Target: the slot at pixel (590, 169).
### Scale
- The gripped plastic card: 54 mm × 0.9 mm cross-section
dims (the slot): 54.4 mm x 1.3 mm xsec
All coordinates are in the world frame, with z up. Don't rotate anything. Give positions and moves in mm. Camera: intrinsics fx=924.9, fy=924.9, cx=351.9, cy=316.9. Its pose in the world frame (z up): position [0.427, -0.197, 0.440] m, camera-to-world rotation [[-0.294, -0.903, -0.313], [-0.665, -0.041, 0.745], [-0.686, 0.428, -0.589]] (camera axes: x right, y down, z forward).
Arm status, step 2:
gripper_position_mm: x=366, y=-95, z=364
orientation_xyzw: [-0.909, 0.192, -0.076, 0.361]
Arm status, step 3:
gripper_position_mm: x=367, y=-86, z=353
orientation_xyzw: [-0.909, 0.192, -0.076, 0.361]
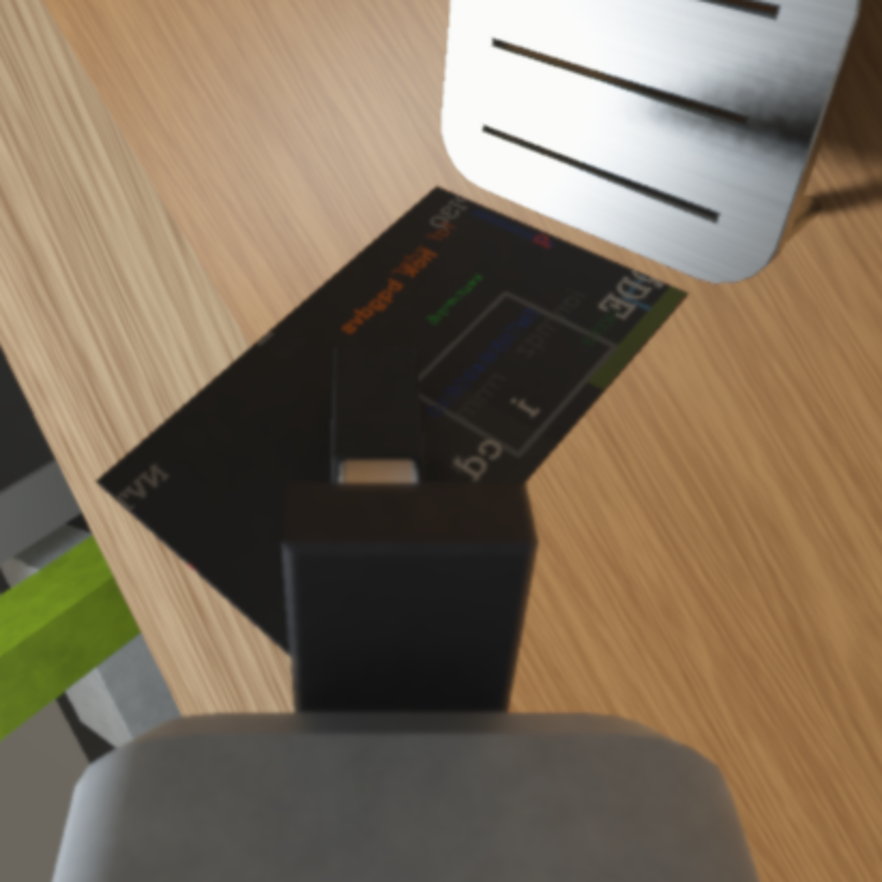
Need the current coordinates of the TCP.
x=367, y=-86, z=353

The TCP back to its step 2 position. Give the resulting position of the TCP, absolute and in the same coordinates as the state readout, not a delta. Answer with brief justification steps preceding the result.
Now at x=367, y=-86, z=353
Move by x=-1, y=-9, z=11
x: 367 - 1 = 366
y: -86 - 9 = -95
z: 353 + 11 = 364
Final answer: x=366, y=-95, z=364
